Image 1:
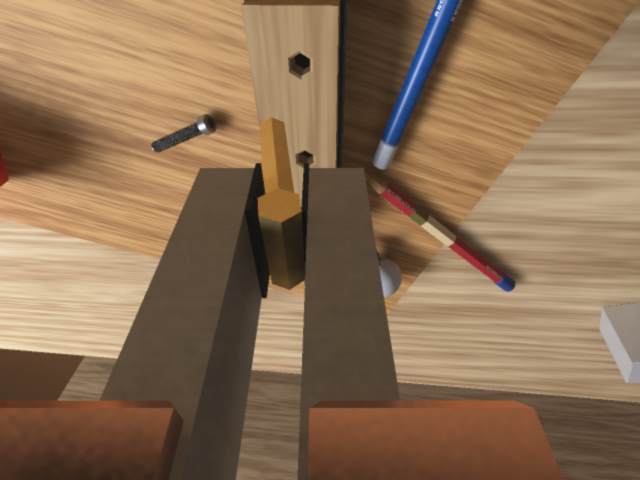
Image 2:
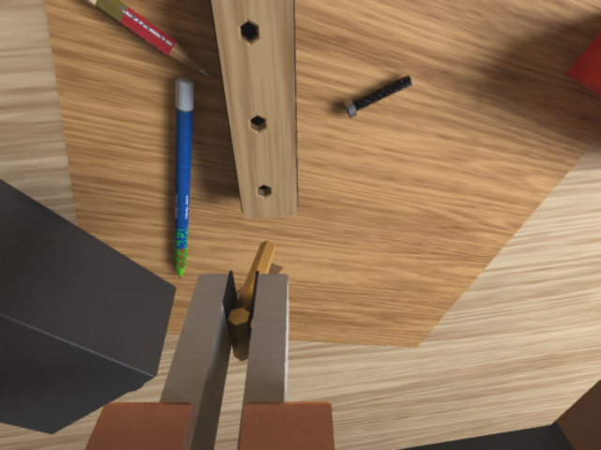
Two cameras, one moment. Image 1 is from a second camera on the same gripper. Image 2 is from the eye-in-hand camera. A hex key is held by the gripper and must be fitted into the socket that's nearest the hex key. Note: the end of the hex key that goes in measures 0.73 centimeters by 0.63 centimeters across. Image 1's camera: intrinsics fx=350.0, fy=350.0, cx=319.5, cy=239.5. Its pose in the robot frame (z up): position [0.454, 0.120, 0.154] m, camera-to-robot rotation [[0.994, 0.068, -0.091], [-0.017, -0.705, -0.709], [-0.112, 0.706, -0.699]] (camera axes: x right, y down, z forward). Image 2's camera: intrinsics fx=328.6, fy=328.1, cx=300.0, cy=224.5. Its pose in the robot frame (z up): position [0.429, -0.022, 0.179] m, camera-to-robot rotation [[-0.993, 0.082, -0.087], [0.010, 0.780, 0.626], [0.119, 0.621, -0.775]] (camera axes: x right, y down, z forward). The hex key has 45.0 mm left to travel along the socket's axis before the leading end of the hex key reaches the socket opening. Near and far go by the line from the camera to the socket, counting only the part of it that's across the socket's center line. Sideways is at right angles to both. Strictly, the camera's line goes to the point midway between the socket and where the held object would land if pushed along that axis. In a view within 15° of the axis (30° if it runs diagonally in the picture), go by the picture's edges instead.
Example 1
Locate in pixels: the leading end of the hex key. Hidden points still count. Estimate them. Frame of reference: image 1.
[272, 128]
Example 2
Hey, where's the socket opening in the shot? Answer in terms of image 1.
[300, 65]
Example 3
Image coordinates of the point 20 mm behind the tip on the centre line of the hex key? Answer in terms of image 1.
[277, 179]
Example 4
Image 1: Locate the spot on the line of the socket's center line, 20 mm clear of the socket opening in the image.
[290, 88]
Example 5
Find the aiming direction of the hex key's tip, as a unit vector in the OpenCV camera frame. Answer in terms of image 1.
[-0.14, -0.77, 0.62]
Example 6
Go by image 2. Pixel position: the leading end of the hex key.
[268, 246]
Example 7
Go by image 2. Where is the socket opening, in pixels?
[263, 191]
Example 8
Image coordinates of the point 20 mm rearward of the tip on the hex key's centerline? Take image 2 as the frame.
[257, 276]
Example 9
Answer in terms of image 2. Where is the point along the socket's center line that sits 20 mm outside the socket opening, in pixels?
[265, 213]
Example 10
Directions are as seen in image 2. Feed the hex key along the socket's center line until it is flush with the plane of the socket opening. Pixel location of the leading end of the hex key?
[264, 191]
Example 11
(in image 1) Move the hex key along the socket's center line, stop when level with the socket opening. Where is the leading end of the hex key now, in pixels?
[299, 66]
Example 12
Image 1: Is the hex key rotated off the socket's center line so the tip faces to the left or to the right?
Left
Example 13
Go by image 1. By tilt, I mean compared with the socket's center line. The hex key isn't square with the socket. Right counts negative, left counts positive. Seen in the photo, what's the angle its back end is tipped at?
-16°
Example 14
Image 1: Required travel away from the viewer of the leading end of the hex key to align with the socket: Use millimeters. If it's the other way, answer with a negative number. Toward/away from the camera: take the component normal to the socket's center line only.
-1
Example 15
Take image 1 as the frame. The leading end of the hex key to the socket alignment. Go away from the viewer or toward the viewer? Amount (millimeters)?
1 mm toward
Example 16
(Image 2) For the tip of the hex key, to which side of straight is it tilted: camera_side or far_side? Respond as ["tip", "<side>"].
["tip", "far_side"]
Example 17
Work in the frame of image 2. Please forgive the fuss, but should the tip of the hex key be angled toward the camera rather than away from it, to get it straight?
Yes
